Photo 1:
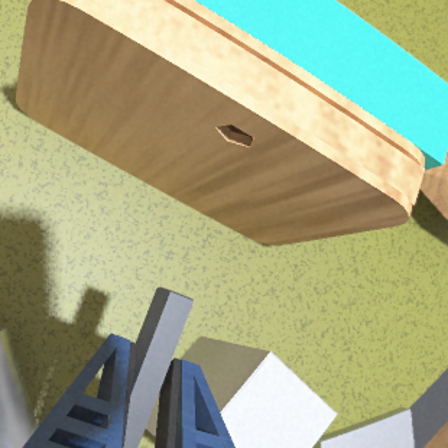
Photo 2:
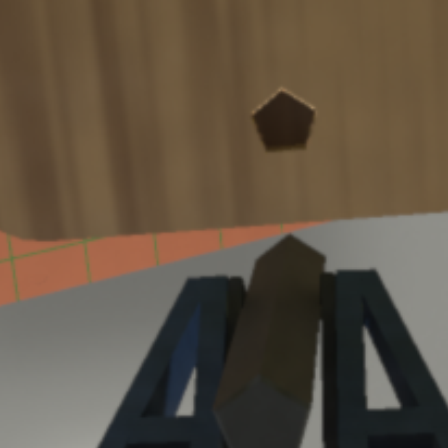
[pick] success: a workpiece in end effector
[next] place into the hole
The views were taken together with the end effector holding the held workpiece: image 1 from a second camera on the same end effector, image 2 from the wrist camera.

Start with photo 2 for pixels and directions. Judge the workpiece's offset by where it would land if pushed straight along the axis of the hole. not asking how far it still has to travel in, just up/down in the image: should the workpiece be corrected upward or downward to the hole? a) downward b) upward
b

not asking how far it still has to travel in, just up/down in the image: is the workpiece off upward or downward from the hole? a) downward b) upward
a

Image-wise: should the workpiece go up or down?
Up

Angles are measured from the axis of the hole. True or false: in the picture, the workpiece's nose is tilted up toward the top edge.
False

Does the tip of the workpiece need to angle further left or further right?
Further left
